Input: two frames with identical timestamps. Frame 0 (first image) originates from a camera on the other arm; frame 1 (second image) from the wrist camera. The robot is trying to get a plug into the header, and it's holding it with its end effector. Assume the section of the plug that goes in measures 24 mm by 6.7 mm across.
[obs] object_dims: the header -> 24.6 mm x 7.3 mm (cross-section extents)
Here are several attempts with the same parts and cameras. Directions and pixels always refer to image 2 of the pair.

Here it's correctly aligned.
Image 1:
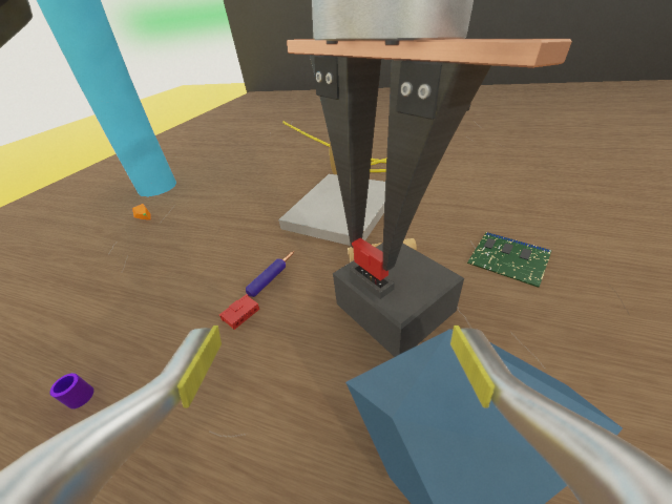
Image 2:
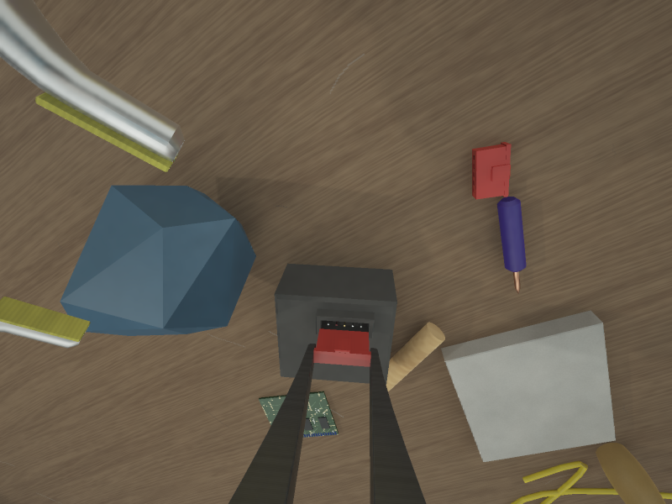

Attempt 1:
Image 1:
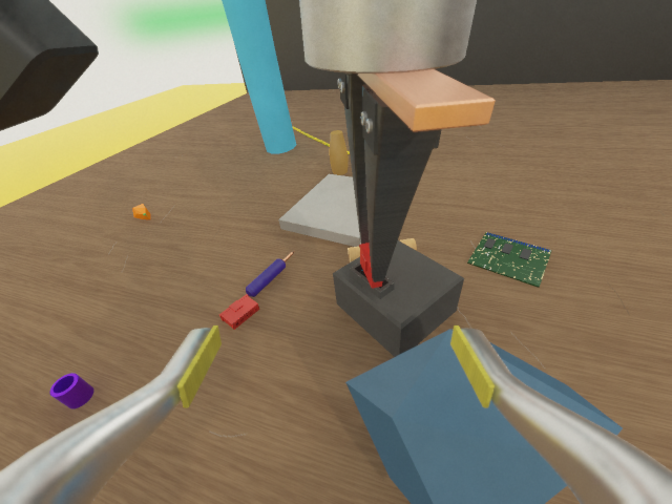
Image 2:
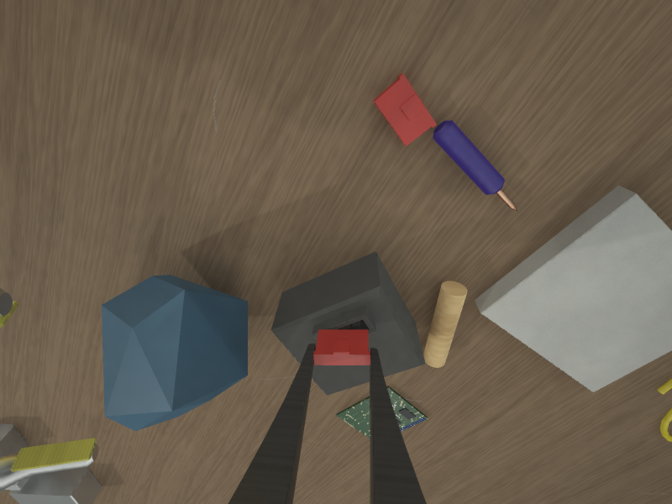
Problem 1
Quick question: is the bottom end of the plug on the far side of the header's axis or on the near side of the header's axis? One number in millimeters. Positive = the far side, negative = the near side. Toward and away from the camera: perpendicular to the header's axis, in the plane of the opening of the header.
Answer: -0.2
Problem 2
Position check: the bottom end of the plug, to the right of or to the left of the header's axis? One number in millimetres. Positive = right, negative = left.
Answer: 0.0
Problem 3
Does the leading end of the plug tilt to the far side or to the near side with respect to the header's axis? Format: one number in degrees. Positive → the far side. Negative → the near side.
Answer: -2

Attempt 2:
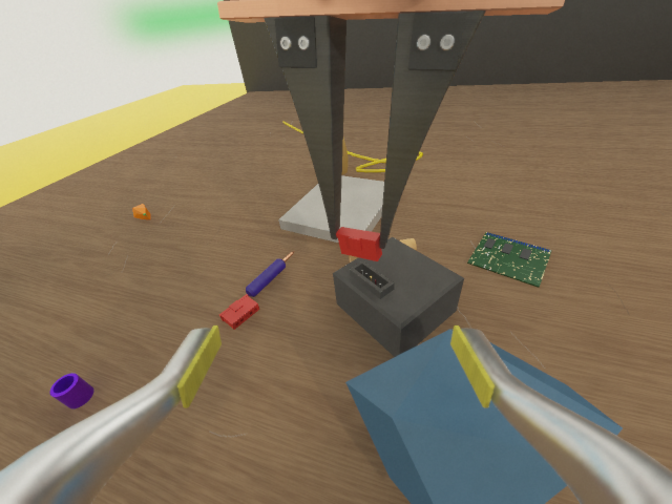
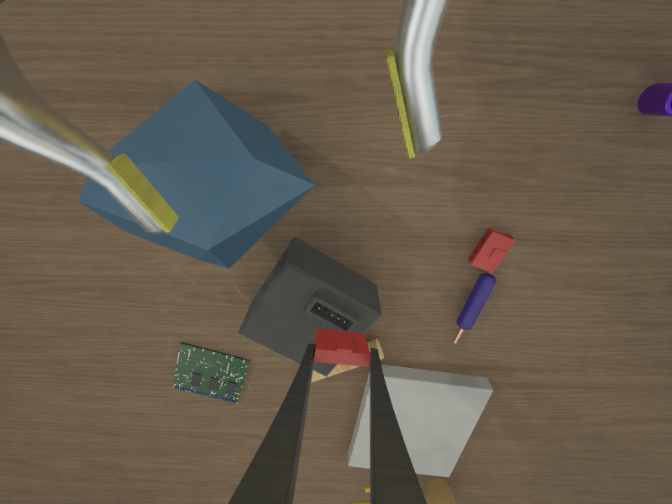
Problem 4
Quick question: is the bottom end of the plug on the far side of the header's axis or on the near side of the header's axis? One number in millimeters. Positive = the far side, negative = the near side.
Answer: -3.9
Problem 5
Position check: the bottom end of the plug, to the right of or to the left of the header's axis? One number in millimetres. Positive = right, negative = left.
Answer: +4.3
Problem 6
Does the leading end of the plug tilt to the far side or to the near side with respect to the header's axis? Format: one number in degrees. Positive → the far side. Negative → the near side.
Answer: +2

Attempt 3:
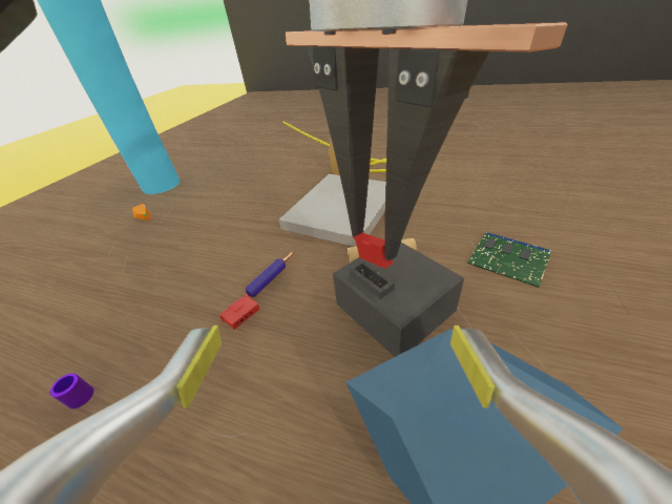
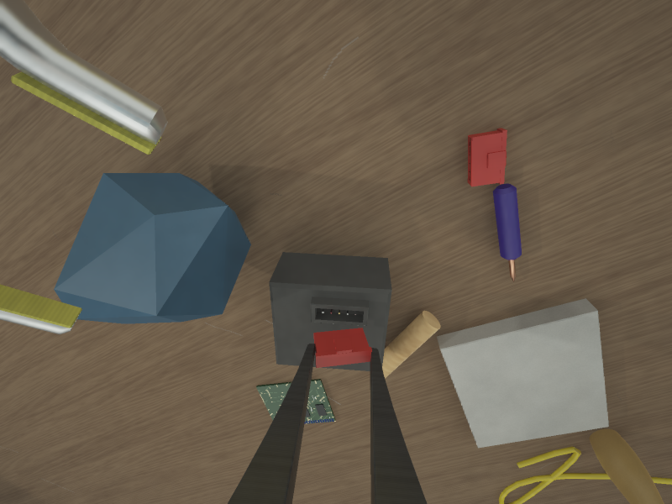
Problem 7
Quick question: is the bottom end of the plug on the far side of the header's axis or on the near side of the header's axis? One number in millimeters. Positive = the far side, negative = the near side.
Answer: +4.6
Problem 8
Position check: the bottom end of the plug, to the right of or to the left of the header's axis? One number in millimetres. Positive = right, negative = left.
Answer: +0.6

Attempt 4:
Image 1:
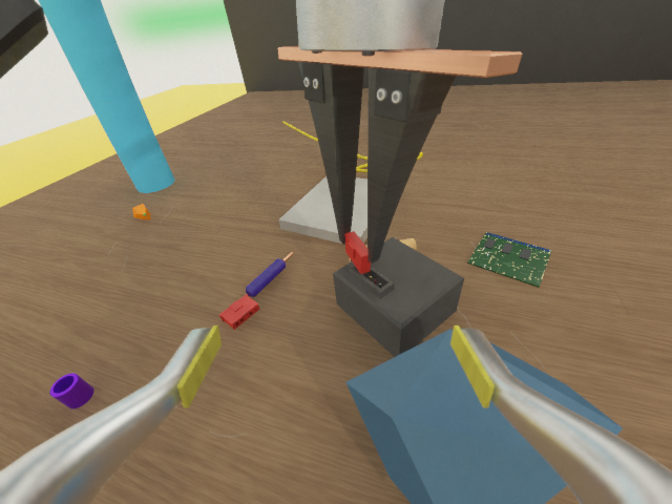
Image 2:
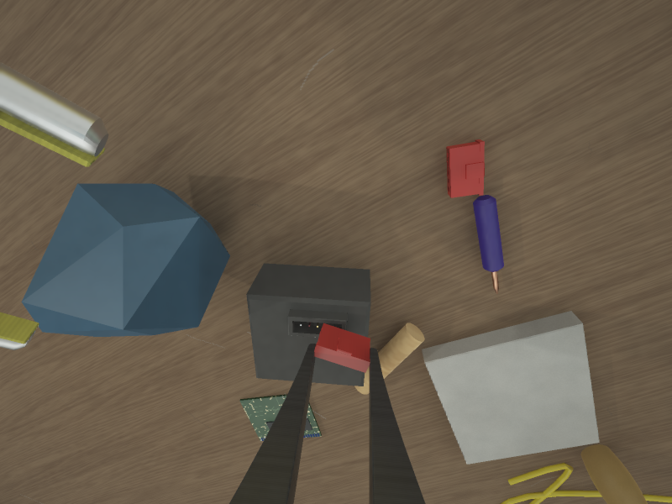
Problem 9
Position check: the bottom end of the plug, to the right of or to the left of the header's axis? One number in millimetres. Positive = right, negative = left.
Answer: +14.1
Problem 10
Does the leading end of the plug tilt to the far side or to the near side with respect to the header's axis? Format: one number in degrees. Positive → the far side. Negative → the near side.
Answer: -2
